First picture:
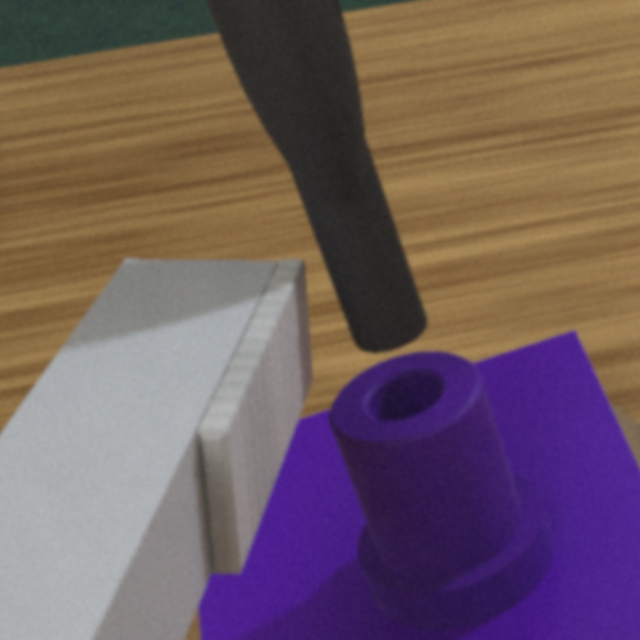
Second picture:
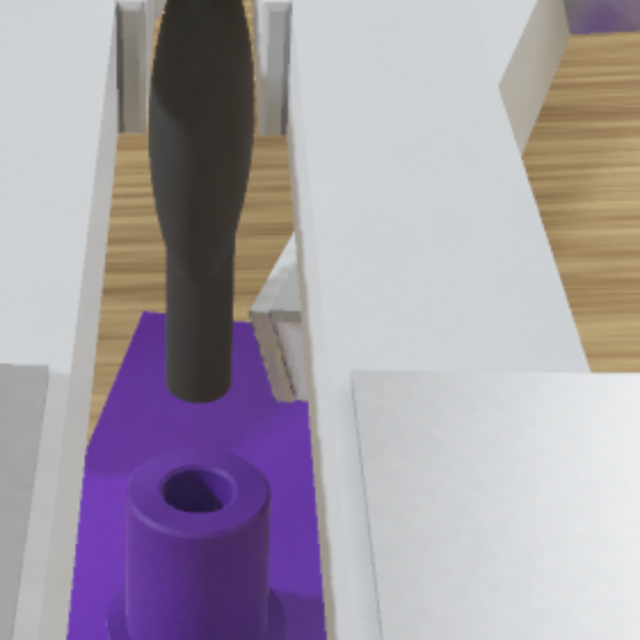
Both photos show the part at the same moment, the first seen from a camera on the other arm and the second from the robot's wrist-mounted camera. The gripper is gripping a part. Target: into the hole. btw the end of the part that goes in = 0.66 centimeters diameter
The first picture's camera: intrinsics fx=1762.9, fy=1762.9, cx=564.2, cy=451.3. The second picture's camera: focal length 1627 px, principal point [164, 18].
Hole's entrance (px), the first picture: [403, 394]
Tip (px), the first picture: [391, 333]
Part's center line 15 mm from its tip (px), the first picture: [336, 177]
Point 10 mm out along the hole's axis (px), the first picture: [372, 303]
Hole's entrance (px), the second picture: [198, 488]
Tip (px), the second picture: [198, 383]
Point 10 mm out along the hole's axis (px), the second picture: [199, 401]
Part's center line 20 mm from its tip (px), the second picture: [200, 210]
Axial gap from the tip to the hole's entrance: 9.1 mm
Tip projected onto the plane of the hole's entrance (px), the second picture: [197, 460]
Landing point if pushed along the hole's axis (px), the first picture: [420, 417]
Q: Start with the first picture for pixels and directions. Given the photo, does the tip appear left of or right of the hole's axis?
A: Right
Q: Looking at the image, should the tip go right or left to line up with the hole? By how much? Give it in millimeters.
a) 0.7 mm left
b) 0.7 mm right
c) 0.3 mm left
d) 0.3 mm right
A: a
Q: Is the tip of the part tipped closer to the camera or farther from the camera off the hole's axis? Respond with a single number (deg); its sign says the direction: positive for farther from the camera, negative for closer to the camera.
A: -3.9
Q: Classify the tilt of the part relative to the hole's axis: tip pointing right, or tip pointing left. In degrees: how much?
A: 0.7° right
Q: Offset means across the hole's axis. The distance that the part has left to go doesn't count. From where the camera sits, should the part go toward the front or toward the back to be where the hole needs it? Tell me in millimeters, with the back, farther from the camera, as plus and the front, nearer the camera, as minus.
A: +4.5 mm
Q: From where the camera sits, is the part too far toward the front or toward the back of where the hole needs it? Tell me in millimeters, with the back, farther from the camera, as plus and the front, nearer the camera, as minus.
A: -4.5 mm
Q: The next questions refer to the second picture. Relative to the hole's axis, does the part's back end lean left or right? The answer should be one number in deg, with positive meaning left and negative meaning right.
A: -0.1
